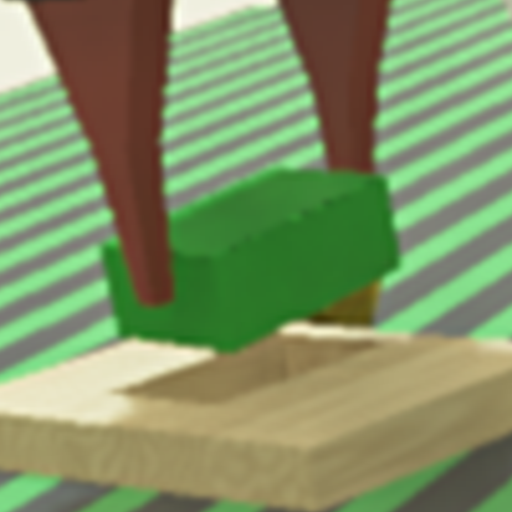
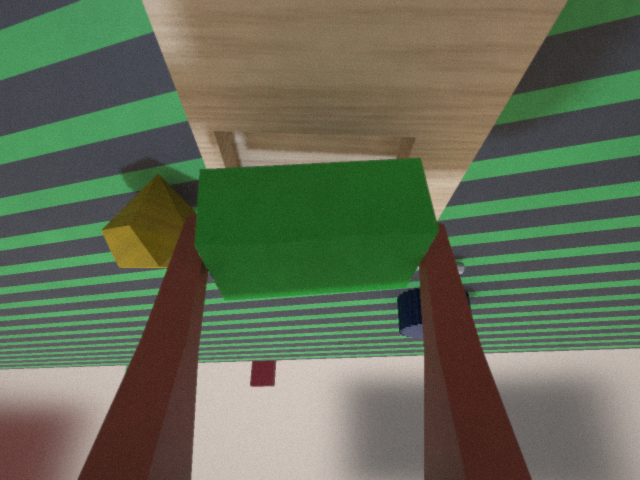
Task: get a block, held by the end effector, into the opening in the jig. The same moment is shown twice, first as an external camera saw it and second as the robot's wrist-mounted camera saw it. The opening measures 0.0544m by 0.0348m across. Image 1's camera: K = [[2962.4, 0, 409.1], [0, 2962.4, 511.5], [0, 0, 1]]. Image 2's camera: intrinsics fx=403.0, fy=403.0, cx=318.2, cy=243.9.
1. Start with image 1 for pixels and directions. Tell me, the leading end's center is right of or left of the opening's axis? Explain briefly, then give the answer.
Leading end at (262, 304), opening at (250, 366)
Gap along the axis ≈ 14.0 mm
Pushed straight in, it lands at (271, 368)
Its miss has a component of 20.6 px right
Scale that way ≈ 4.65 px/mm
Offset = 20.6 / 4.65 = 4.4 mm
So: right

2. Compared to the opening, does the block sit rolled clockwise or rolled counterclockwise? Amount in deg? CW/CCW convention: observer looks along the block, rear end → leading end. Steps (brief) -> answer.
Across its leading end, its midline runs from (175, 347) to (344, 263)
Matched to the opening, that would run from (175, 347) to (344, 263)
So it's rolled about 0°
So: 0°

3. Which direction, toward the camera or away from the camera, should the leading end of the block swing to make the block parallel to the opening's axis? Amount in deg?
toward, 6°

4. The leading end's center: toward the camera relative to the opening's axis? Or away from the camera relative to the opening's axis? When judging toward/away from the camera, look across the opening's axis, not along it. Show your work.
Image 1: leading end at (262, 304), opening at (250, 366)
Image 2: leading end at (311, 201), opening at (314, 172)
Let g be the gap along the axis, d the offset away from image 1's camera, and s the offset to the right in image 1
s ≈ 4.4 mm
In image 1 it looks 12.8 mm out along the axis: 0.98 g + 0.22 d = 12.8
In image 2 it looks -0.5 mm across the axis (right is positive): -0.68 d - 0.73 s = -0.5
Solving: g = 14.0 mm, d = -4.0 mm
So: toward
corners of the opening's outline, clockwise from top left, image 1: (103, 393), (281, 331), (394, 340), (216, 405)
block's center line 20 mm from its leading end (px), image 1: (245, 215)
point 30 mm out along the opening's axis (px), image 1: (231, 230)
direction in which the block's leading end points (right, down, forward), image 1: [0.16, 0.91, 0.37]
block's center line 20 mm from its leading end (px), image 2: (317, 266)
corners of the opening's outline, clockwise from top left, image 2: (213, 130), (416, 137), (392, 204), (235, 199)
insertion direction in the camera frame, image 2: [0.02, -0.90, 0.43]
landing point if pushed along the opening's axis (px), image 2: (312, 160)
